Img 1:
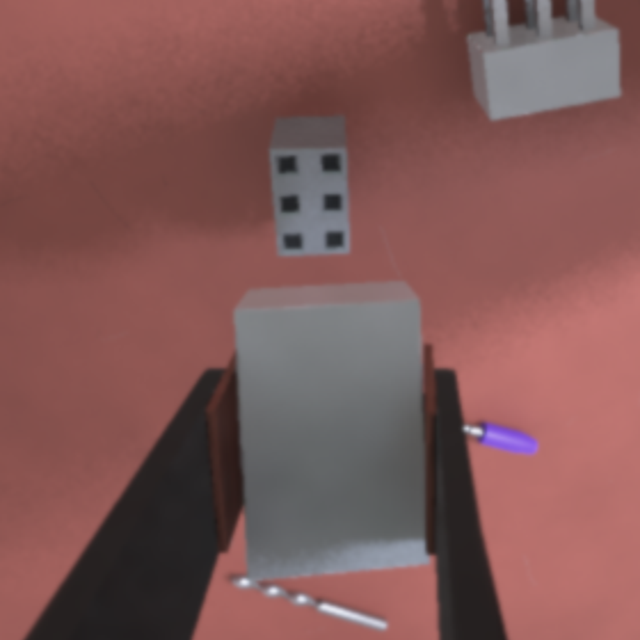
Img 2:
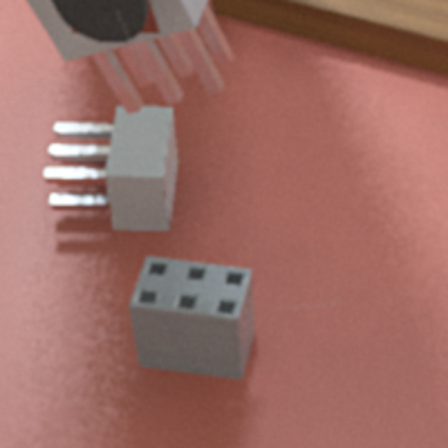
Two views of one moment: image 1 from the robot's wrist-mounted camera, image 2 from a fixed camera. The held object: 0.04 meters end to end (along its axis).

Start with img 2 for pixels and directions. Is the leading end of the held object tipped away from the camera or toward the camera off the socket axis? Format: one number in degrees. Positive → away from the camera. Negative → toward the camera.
-8
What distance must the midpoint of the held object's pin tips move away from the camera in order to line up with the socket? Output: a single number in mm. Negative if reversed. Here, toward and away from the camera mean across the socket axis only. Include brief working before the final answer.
Img 2: leading end at (181, 85), socket at (191, 286)
Img 1: leading end at (331, 364), socket at (311, 204)
Let g be the gap along the axis, d the offset away from img 2's camera, and s the offset to the right in img 2
s ≈ 2.8 mm
In img 2 it looks 52.6 mm out along the axis: 0.69 g + 0.73 d = 52.6
In img 1 it looks 5.5 mm across the axis (right is positive): 0.92 d + 0.39 s = 5.5
Solving: g = 71.2 mm, d = 4.8 mm
Answer: -4.8
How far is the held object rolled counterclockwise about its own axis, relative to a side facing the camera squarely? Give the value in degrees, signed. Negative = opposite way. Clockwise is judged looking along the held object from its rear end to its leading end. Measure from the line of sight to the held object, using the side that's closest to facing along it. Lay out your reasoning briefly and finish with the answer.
Across its leading end, its midline runs from (135, 96) to (228, 74)
Square to the camera, that would run from (135, 110) to (227, 60)
So it's rolled about 30° clockwise
Answer: -30
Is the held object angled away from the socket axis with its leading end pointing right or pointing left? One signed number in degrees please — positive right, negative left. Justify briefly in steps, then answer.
Leading end at (181, 85)
10 mm back along its center line: (163, 54)
If it were straight, that would be at (178, 53)
The difference has a component of 14.7 px left
At about 3.97 px/mm, that's 14.7 / 3.97 = 3.7 mm
Its rear end leans asin(3.7 / 10) = 22° that way, so its leading end points right
Answer: 22
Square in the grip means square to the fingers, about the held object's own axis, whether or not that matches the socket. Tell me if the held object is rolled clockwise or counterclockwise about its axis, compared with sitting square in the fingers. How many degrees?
Counterclockwise, 2°
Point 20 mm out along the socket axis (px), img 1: (309, 237)
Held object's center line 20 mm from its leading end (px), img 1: (332, 395)
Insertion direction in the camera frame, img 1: [-0.09, -0.42, 0.90]
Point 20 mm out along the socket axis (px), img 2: (186, 239)
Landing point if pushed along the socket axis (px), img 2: (199, 274)
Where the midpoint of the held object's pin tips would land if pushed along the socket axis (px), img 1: (330, 207)
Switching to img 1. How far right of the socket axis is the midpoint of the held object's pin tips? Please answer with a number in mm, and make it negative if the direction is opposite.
5.4
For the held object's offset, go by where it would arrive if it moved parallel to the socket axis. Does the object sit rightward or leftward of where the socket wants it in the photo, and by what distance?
Rightward, 5.4 mm
